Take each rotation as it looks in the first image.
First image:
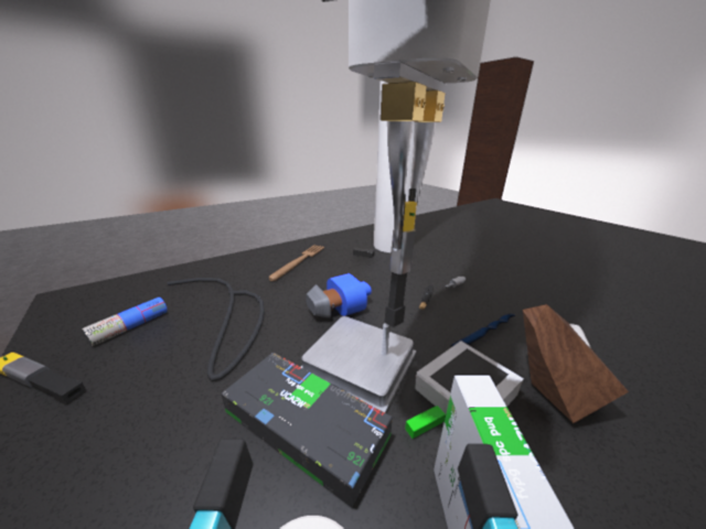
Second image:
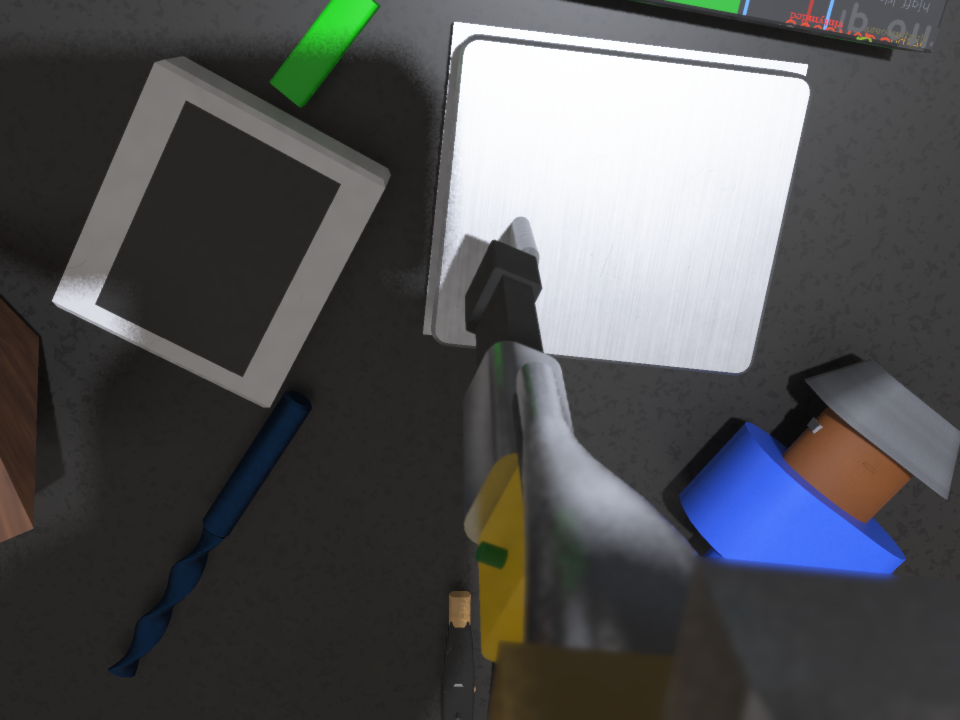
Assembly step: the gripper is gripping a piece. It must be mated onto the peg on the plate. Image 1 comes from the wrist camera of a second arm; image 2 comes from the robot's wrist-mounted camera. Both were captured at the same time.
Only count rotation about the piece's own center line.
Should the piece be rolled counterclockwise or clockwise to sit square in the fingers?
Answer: Counterclockwise
